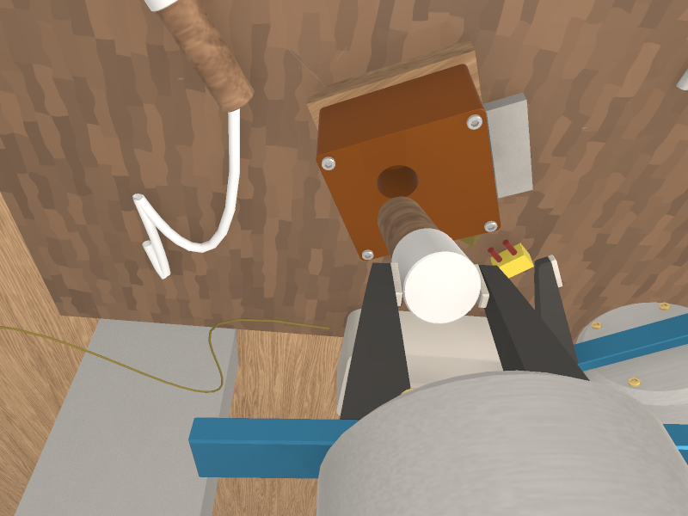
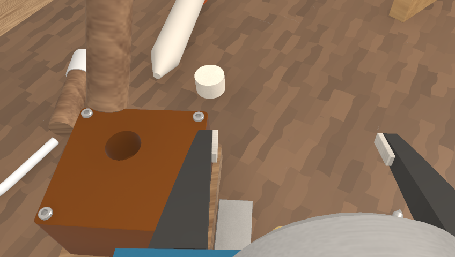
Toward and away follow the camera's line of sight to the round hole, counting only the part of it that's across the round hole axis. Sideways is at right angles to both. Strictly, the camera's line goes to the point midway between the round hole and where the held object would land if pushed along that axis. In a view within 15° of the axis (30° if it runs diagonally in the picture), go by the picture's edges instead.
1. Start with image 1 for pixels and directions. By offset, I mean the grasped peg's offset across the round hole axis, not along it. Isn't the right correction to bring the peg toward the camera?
No

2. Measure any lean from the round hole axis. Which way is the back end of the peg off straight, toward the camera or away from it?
Toward the camera, by 26°.

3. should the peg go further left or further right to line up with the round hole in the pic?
further right

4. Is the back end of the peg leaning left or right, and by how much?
Right, 7°

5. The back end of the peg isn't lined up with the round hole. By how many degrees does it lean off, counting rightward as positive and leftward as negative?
+7°

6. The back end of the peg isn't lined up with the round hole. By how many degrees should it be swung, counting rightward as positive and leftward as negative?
-7°
